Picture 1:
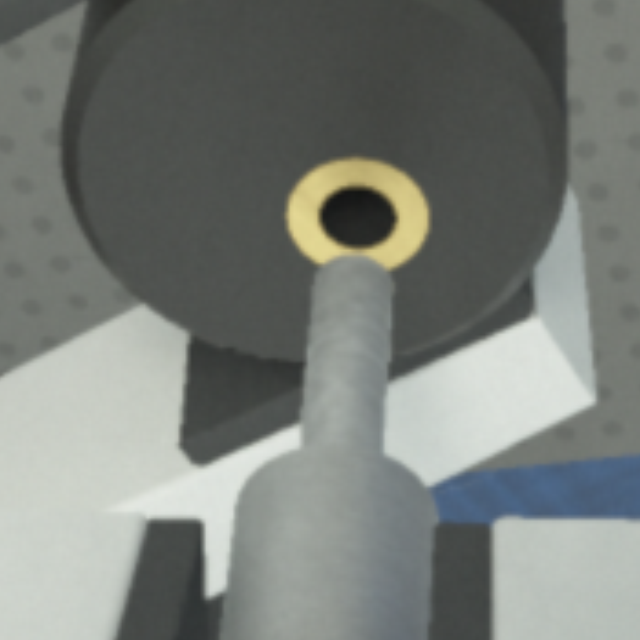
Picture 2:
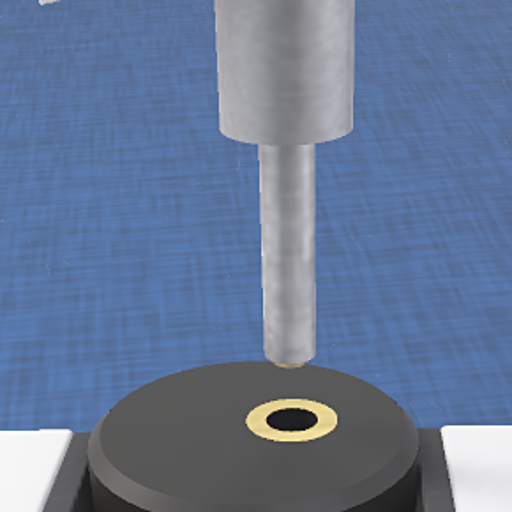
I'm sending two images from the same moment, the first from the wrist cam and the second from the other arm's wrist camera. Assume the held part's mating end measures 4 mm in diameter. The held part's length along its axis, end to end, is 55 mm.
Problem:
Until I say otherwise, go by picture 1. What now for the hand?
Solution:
It's lined up and straight, so push it straight in.

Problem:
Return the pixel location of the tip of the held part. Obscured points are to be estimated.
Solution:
[353, 278]

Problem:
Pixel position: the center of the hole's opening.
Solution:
[357, 217]

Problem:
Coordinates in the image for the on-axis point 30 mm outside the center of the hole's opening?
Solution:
[327, 625]

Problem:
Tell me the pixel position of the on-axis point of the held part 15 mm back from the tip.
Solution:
[339, 476]

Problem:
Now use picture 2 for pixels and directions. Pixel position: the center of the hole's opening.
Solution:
[291, 420]

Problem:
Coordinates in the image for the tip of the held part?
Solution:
[290, 360]

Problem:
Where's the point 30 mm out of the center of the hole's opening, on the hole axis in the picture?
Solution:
[284, 26]

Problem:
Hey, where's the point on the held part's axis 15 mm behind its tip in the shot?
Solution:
[287, 169]

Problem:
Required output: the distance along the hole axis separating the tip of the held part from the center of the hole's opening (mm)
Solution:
5.2

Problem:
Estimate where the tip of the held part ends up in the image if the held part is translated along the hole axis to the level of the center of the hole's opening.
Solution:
[291, 419]

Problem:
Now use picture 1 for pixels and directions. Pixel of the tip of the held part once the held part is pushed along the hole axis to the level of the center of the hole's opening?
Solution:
[358, 216]
